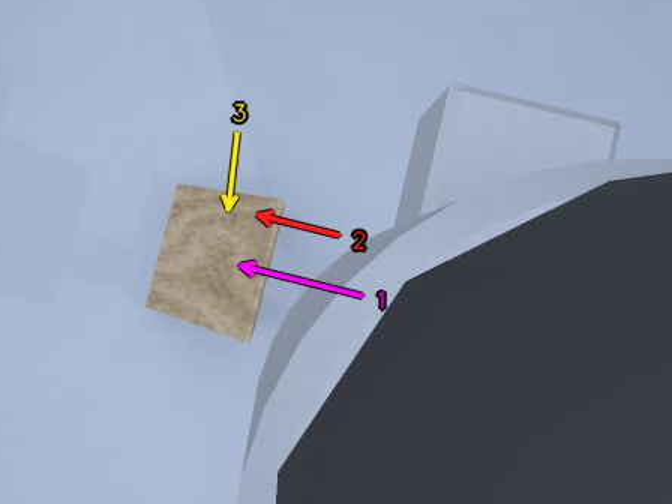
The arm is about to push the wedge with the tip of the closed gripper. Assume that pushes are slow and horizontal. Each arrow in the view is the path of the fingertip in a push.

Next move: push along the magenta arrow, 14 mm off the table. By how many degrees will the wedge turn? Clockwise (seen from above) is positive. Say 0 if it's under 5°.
0
